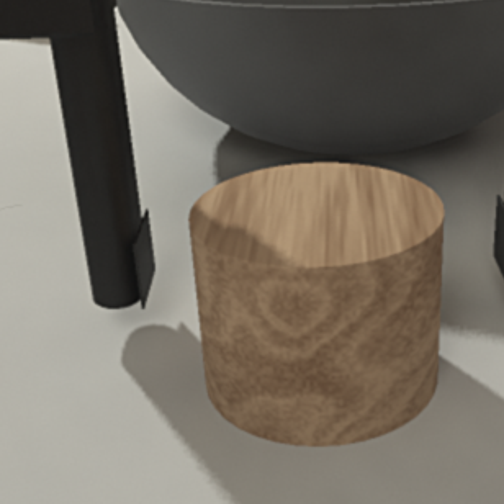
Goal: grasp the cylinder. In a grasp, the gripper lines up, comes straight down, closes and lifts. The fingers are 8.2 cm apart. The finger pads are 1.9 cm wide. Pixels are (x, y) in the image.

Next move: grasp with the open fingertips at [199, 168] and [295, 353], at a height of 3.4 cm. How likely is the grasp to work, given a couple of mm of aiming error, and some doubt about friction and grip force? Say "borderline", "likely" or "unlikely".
likely
